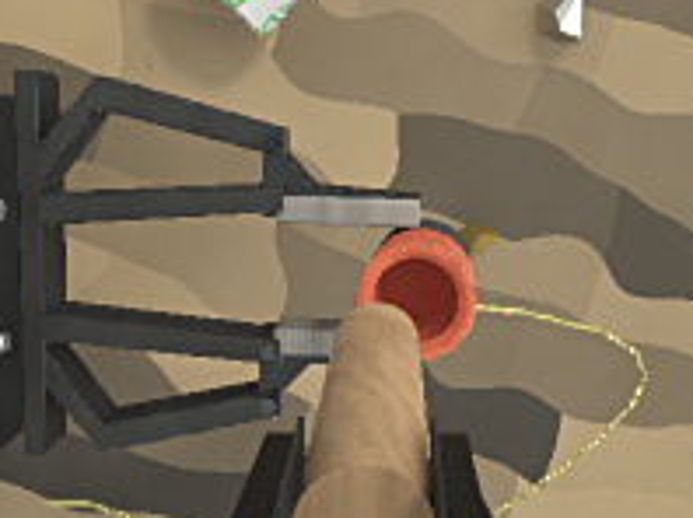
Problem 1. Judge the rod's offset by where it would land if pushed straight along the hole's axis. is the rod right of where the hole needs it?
no
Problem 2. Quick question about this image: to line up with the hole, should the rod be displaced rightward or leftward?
It should be displaced rightward.
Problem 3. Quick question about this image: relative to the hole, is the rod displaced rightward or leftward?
It's displaced leftward.
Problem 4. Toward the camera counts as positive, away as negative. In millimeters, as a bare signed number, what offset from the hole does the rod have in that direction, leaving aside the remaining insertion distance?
-12.2
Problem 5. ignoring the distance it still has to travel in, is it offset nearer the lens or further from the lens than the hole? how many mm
further from the lens, 12.2 mm
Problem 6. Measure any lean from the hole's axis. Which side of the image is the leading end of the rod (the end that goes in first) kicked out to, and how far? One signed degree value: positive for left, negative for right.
6°
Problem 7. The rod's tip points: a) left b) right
a
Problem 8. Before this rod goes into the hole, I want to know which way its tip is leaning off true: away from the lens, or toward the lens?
Toward the lens
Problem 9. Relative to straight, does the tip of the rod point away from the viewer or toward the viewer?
toward
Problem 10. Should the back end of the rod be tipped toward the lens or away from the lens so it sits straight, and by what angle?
Toward the lens, 2°
